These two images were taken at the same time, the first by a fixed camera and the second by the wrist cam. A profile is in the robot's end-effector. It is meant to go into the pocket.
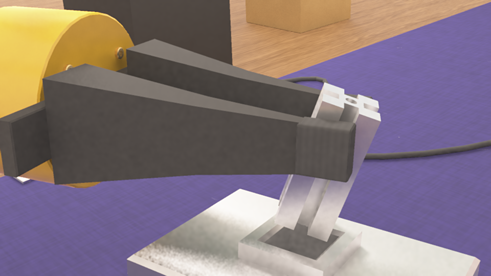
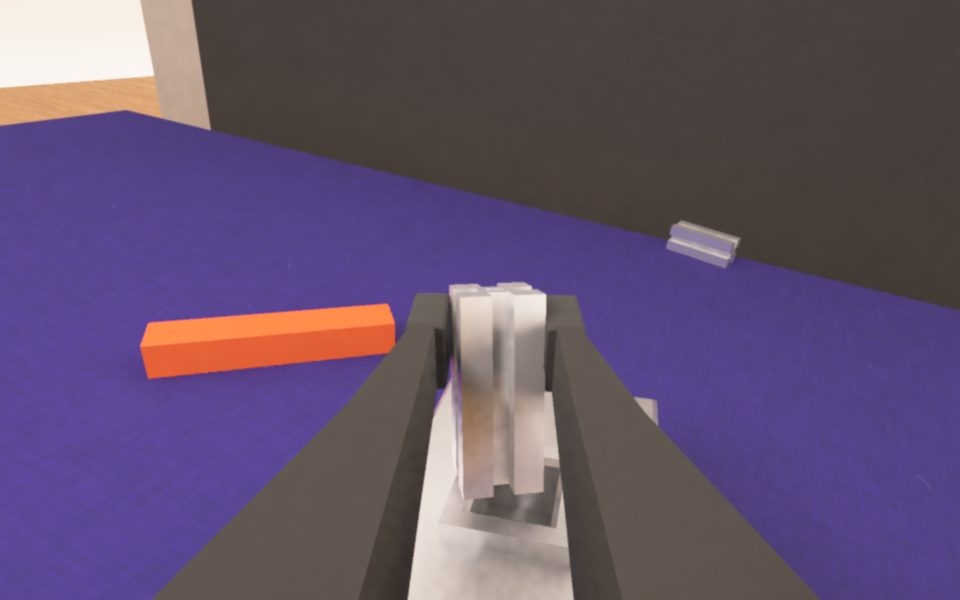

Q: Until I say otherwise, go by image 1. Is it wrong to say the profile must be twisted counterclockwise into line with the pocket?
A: Yes

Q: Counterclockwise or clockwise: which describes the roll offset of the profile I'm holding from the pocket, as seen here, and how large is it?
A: Counterclockwise, 24.2°.

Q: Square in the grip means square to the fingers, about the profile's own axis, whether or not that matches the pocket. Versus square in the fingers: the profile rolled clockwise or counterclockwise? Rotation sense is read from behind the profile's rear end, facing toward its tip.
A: Counterclockwise

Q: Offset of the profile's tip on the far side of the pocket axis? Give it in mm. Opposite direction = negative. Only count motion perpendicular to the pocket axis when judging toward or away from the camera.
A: 6

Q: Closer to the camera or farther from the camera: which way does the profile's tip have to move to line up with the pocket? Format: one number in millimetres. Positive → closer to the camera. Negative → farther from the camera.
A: 6

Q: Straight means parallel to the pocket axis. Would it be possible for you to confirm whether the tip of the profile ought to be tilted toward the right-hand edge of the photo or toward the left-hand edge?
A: It ought to be tilted toward the right-hand edge.

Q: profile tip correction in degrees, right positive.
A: 16.5

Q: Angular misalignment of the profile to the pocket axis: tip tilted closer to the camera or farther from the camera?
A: Farther

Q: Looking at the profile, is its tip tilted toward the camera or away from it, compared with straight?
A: away
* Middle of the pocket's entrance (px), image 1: (301, 236)
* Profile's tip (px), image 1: (302, 218)
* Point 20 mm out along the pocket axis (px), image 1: (304, 186)
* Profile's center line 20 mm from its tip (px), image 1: (321, 173)
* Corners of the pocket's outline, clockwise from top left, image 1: (262, 239), (290, 217), (339, 232), (314, 257)
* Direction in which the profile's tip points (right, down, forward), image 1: [-0.30, 0.86, 0.41]
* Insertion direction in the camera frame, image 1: [-0.02, 0.94, 0.33]
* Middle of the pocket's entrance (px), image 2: (517, 484)
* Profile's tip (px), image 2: (495, 476)
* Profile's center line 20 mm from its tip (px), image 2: (495, 403)
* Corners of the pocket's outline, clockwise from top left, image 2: (487, 452), (560, 463), (550, 522), (469, 507)
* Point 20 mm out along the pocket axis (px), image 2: (517, 425)
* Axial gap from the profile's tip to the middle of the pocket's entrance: 4 mm
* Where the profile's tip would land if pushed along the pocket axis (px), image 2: (495, 488)
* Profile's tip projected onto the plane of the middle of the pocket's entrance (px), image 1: (301, 228)
